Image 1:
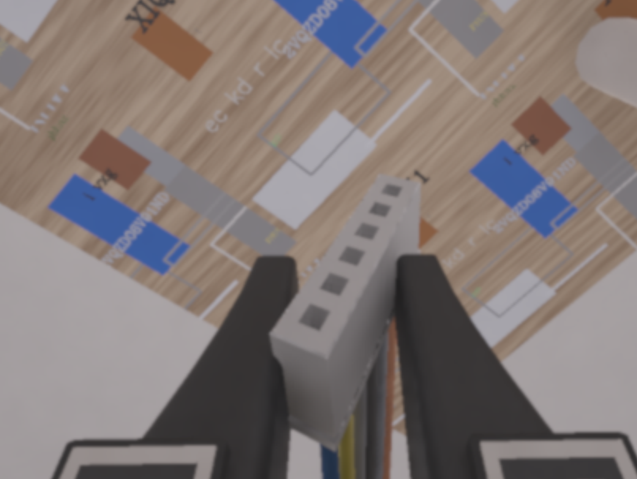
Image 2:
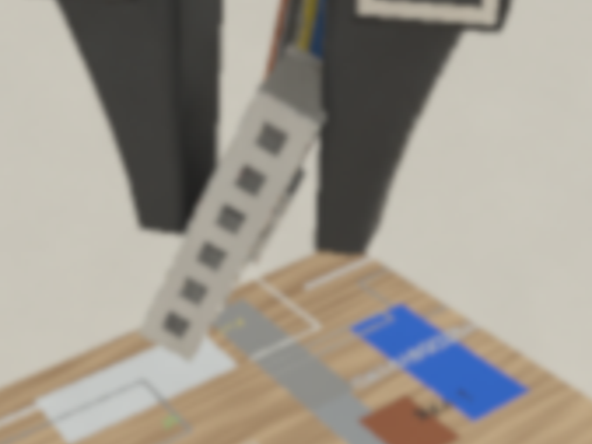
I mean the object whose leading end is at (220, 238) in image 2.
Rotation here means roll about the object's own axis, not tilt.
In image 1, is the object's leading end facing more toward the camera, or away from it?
Toward

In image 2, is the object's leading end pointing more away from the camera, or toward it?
Toward

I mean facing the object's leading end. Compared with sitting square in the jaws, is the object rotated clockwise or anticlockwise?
Clockwise

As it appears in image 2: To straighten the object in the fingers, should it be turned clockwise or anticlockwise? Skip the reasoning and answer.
Anticlockwise
